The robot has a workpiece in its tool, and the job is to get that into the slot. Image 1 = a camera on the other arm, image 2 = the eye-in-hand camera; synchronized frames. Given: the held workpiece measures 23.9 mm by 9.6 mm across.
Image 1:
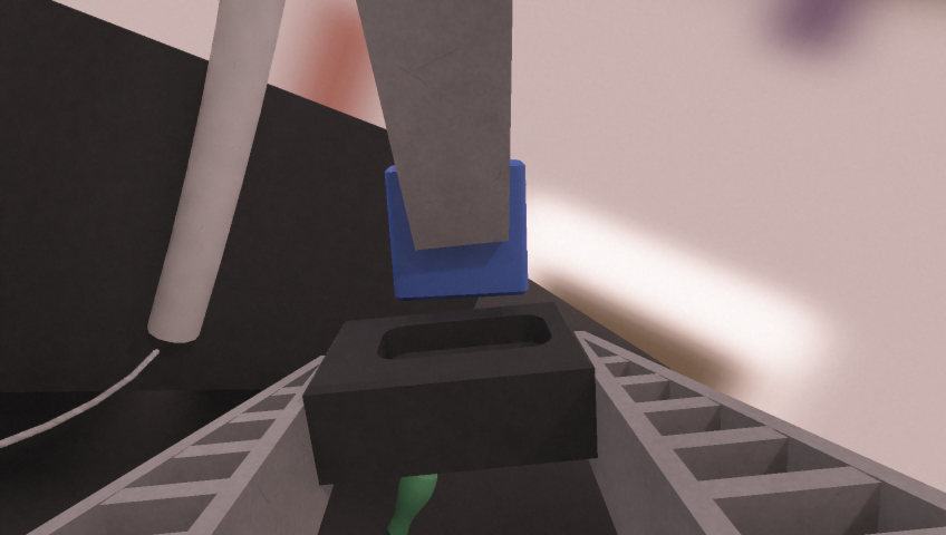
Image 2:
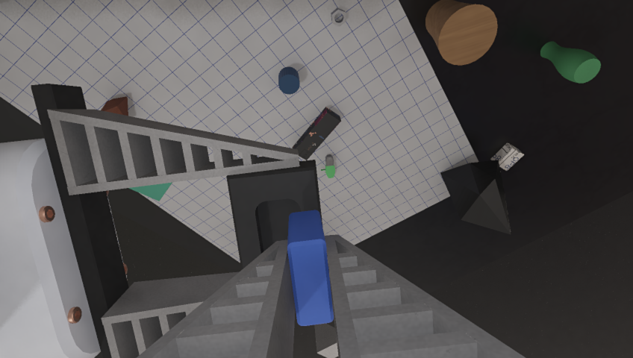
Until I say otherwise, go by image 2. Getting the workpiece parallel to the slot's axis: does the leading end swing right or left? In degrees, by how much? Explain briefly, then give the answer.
Leading end at (308, 245)
20 mm back along its center line: (310, 278)
If it were straight, that would be at (308, 275)
The difference has a component of 3.0 px right
At about 3.83 px/mm, that's 3.0 / 3.83 = 0.8 mm
Its tail end leans asin(0.8 / 20) = 2° that way, so its leading end points left
Answer: right, 2°
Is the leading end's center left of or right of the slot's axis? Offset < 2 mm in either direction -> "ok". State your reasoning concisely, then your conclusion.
Leading end at (308, 245), slot at (281, 242)
Gap along the axis ≈ 5.1 mm
Pushed straight in, it lands at (308, 239)
Its miss has a component of 25.8 px right
Scale that way ≈ 3.03 px/mm
Offset = 25.8 / 3.03 = 8.5 mm
Answer: right
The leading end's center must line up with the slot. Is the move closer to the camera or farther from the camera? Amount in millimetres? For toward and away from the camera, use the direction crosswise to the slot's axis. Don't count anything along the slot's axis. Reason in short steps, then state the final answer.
Image 2: leading end at (308, 245), slot at (281, 242)
Image 1: leading end at (461, 292), slot at (464, 335)
Let g be the gap along the axis, d the offset away from image 2's camera, and s the offset to the right in image 2
s ≈ 8.5 mm
In image 2 it looks -0.3 mm out along the axis: 0.38 g + 0.92 d - 0.09 s = -0.3
In image 1 it looks 8.0 mm out along the axis: 0.93 g - 0.09 d + 0.37 s = 8.0
Solving: g = 5.1 mm, d = -1.6 mm
Answer: farther, 1.6 mm
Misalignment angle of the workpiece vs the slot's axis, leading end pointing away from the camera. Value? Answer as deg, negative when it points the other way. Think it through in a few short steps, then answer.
If it were straight, the workpiece would be seen about 23° from end-on
It's seen about 25° from end-on
Its tail end leans 25 - 23 = 2° farther from the camera, so its leading end points closer to the camera
Answer: -2
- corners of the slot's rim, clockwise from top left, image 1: (385, 327), (541, 312), (556, 344), (373, 361)
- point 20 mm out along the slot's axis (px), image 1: (452, 220)
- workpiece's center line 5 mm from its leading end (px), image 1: (460, 265)
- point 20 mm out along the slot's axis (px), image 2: (276, 269)
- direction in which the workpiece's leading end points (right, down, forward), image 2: [-0.06, -0.24, 0.97]
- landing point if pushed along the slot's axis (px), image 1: (464, 317)
